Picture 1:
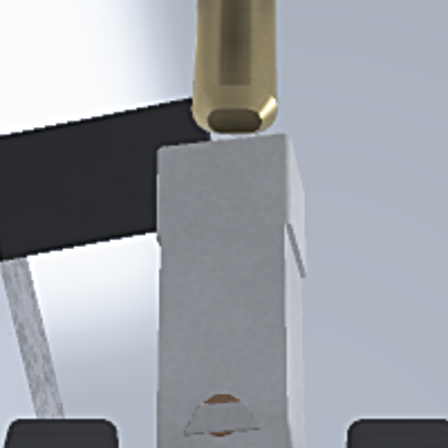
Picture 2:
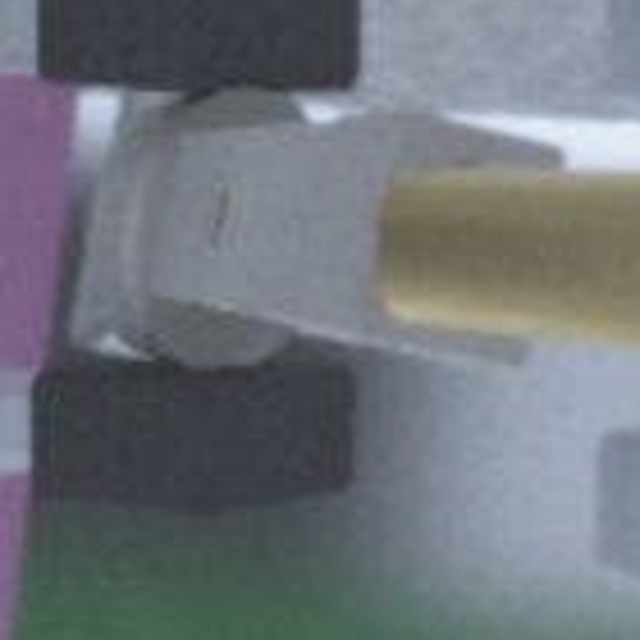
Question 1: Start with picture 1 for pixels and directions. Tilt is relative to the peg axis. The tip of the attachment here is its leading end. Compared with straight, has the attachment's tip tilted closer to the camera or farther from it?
Closer to the camera.

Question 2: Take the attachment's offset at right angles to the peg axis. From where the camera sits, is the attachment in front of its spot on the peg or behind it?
behind

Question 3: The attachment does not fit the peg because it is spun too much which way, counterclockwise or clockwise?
counterclockwise

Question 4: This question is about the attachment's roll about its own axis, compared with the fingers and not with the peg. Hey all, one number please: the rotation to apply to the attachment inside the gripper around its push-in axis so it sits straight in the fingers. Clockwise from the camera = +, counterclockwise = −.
11°

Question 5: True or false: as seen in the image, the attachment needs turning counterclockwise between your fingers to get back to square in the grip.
False
